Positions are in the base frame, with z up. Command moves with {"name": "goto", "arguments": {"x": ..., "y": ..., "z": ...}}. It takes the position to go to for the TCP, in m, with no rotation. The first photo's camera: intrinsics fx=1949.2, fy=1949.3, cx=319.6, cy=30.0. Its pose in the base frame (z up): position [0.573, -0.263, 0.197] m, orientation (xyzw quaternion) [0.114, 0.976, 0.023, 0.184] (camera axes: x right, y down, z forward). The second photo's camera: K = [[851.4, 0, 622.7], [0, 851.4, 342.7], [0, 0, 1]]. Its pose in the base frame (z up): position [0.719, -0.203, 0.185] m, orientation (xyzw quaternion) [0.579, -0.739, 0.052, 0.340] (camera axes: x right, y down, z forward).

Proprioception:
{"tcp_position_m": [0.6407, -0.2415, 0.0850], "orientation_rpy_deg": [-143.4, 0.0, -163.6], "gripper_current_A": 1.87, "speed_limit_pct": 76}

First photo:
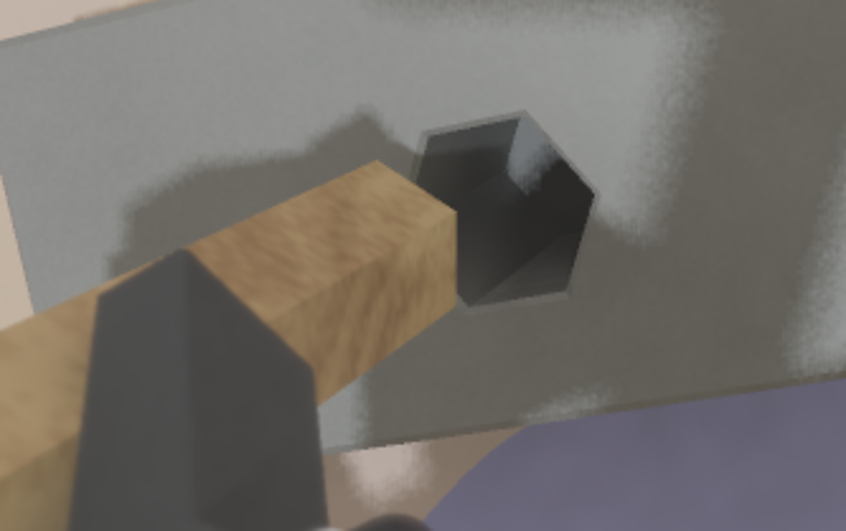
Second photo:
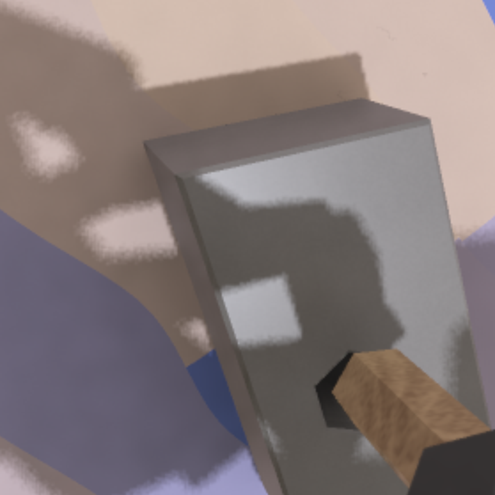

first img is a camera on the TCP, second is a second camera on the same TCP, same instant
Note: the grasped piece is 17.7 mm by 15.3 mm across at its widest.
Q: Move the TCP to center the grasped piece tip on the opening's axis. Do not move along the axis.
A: {"name": "goto", "arguments": {"x": 0.6331, "y": -0.2414, "z": 0.0850}}
